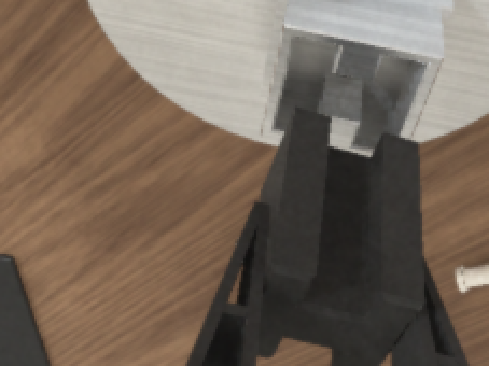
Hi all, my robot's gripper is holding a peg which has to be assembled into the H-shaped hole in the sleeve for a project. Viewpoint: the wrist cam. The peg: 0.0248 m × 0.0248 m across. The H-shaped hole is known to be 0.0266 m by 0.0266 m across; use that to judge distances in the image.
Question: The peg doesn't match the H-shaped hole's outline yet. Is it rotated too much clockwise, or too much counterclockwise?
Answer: It's rotated too much clockwise.
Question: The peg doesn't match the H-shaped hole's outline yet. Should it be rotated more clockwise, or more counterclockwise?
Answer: It should be rotated more counterclockwise.
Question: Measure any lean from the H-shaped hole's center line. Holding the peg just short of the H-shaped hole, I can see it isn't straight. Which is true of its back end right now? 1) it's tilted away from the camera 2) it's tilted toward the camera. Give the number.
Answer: 2
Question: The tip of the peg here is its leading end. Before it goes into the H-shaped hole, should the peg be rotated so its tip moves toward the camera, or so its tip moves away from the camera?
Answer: It should be rotated so its tip moves toward the camera.
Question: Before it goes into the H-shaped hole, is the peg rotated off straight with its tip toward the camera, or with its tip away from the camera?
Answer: It's rotated with its tip away from the camera.
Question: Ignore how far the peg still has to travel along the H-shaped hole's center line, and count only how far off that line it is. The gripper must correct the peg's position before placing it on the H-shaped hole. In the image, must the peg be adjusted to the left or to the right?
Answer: To the right
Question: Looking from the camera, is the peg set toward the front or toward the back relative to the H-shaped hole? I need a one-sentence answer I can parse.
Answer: It is set toward the back.
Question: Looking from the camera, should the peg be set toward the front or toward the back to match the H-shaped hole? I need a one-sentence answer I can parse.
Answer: It should be set toward the front.
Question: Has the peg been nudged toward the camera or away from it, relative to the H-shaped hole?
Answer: Away from it
